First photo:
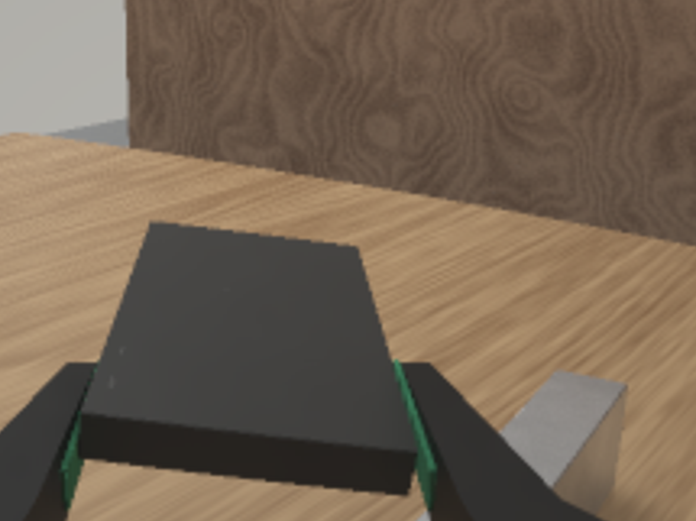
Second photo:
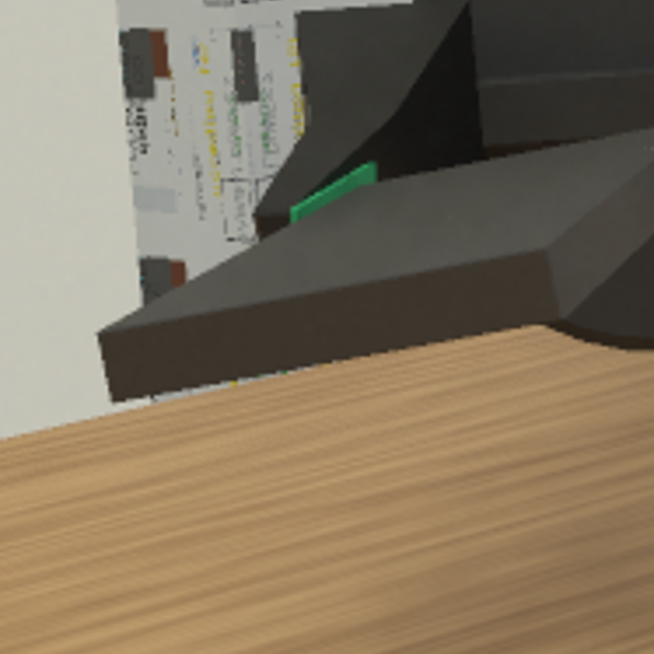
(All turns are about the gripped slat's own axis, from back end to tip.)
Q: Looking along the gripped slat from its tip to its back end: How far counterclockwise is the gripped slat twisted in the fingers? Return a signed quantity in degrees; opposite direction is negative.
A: 7
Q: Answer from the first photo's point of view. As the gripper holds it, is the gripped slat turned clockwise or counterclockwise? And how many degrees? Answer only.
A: clockwise, 7 degrees
